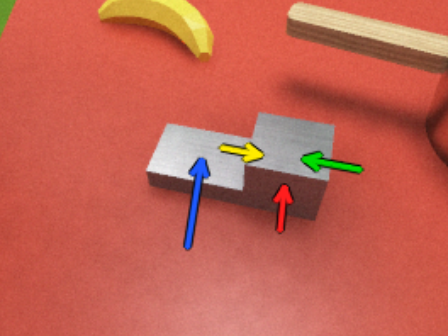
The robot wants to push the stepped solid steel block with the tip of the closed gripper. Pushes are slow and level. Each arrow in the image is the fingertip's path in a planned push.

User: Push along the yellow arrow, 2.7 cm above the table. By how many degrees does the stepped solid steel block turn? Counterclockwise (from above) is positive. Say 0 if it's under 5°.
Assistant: 0
